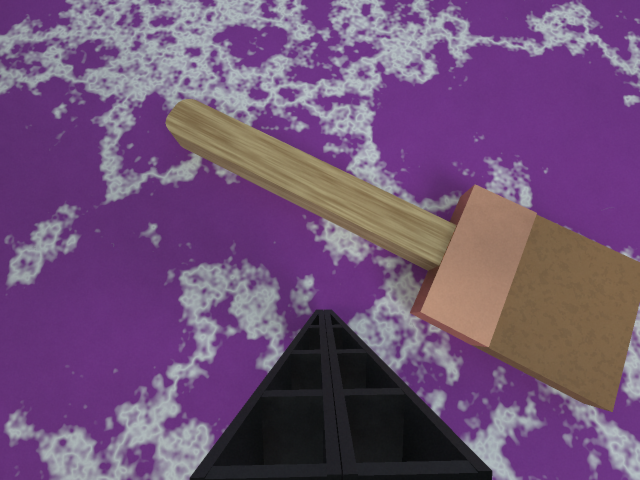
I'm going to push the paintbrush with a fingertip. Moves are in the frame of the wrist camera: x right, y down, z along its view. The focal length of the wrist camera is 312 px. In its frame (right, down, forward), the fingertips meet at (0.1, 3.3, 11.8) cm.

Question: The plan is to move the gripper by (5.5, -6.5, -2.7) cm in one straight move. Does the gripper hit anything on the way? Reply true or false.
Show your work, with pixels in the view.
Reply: Path of the gripper's tip: (323, 328) to (512, 133)
Height above the table: 0.4 cm to 4.8 cm
Nothing is in the way.
Answer: false

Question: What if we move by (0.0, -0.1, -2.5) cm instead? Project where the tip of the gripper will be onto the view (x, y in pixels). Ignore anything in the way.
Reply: (325, 347)
